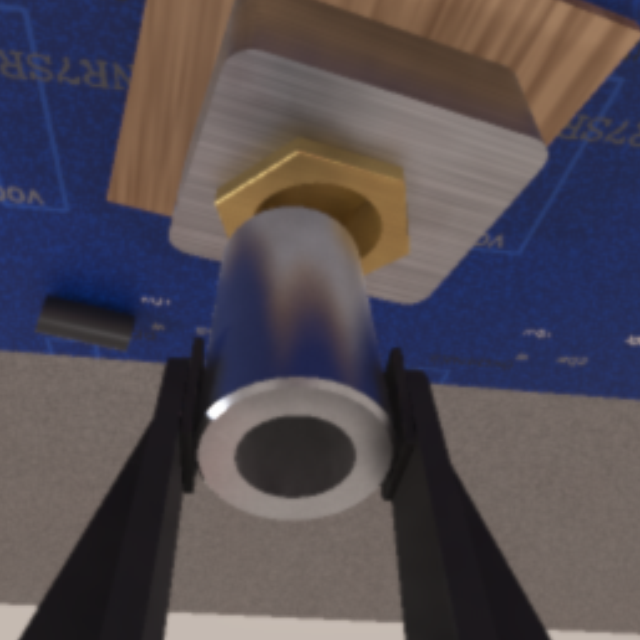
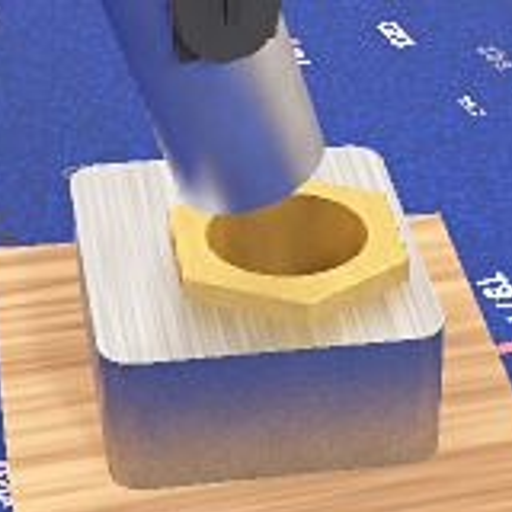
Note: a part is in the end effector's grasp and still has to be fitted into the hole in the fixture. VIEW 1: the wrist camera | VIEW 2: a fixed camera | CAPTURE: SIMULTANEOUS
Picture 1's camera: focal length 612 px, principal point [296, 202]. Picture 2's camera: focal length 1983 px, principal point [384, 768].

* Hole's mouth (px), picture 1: [316, 230]
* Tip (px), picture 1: [291, 267]
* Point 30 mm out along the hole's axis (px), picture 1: [316, 308]
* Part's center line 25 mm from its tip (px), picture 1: [292, 326]
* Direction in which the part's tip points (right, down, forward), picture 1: [-0.02, -0.47, 0.88]
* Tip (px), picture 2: [250, 164]
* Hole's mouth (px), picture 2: [286, 233]
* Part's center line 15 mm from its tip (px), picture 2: [231, 112]
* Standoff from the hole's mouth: 26 mm
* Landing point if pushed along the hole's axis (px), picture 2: [253, 260]
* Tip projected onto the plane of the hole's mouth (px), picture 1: [293, 199]
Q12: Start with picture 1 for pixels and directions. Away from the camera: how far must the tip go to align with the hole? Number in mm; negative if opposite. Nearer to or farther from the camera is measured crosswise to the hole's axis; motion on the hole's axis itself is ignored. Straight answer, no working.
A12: +14
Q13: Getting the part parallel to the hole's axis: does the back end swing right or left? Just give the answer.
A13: Left
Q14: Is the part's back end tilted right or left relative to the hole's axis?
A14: Right
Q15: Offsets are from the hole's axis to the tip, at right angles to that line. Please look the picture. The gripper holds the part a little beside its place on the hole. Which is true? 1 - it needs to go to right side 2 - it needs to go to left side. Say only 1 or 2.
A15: 1
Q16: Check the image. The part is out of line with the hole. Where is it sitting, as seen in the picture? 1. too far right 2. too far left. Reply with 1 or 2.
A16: 2
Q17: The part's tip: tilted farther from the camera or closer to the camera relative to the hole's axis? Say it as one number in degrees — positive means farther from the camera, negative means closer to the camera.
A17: +17
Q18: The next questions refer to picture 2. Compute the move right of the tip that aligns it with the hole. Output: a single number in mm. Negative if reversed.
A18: +9
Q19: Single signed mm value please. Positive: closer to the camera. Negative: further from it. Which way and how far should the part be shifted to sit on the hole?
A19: -13
